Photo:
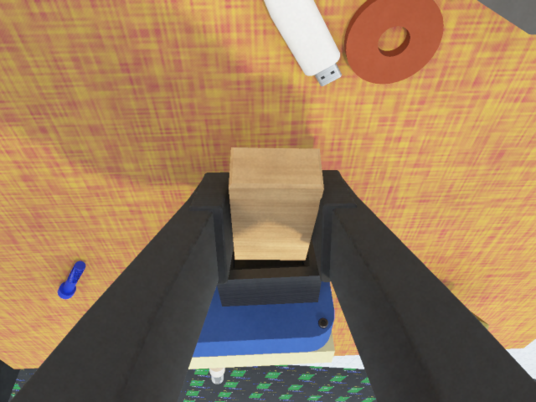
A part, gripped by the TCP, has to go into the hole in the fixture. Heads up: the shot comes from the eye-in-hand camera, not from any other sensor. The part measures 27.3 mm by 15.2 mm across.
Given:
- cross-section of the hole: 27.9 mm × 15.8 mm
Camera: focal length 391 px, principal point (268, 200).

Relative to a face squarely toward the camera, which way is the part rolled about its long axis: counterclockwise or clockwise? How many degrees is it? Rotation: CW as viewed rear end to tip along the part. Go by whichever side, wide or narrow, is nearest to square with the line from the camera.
5 degrees counterclockwise

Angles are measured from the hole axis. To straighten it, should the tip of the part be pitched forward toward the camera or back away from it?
The tip should be pitched forward toward the camera.

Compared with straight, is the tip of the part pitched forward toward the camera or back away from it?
The tip is pitched back away from the camera.

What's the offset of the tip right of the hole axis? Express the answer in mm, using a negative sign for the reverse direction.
1.0

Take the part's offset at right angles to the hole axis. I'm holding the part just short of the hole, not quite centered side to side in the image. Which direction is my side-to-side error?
Rightward.

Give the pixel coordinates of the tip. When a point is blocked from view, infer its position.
(269, 243)

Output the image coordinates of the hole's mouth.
(267, 247)

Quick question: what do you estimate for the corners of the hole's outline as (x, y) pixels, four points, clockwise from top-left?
(233, 232), (300, 229), (304, 262), (232, 265)

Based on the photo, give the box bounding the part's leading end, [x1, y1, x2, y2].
[237, 228, 302, 258]

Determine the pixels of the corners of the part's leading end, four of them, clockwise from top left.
(238, 228), (300, 229), (302, 258), (237, 258)

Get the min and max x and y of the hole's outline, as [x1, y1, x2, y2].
[232, 229, 304, 265]

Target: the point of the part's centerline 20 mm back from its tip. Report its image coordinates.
(272, 217)

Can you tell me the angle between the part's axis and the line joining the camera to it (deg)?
28

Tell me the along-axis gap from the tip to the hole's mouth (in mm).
1.7

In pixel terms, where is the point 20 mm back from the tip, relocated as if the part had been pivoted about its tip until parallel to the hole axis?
(269, 211)

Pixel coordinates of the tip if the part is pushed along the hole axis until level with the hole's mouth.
(270, 245)

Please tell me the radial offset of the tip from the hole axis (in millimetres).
1.1
